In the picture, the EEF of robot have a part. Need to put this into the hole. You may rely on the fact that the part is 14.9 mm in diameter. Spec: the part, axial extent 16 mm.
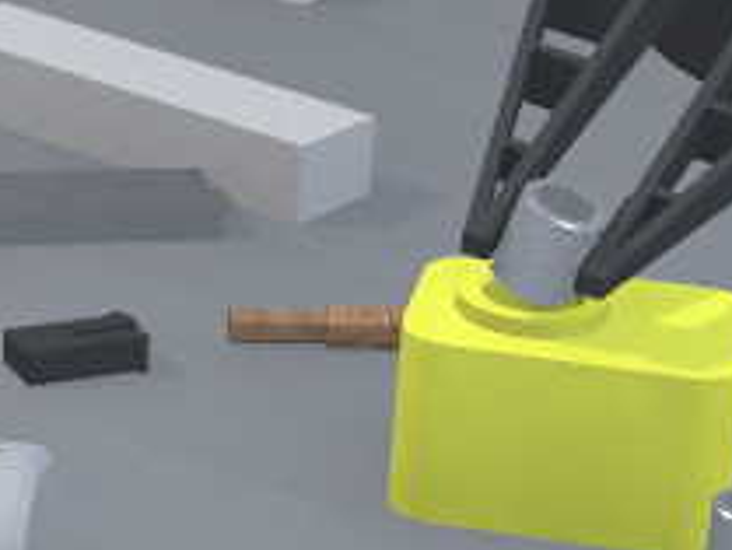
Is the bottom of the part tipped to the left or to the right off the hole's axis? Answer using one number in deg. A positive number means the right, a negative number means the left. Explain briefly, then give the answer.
Bottom at (531, 280)
10 mm back along its center line: (553, 231)
If it were straight, that would be at (537, 224)
The difference has a component of 16.8 px to the right
At about 6.01 px/mm, that's 16.8 / 6.01 = 2.8 mm
Its back end leans asin(2.8 / 10) = 16° that way, so its bottom points to the left
Answer: -16

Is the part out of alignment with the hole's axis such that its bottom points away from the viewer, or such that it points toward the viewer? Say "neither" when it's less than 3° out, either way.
Away

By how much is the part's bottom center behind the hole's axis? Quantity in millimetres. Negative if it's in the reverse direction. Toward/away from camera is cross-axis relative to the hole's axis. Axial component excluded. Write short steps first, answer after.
Bottom at (531, 280), hole at (533, 291)
Gap along the axis ≈ 4.7 mm
Pushed straight in, it lands at (529, 306)
Its miss has a component of 15.5 px toward the viewer
Scale that way ≈ 2.22 px/mm
Offset = 15.5 / 2.22 = 7.0 mm
Answer: -7.0
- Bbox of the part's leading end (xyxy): [490, 254, 572, 306]
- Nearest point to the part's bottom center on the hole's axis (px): (535, 265)
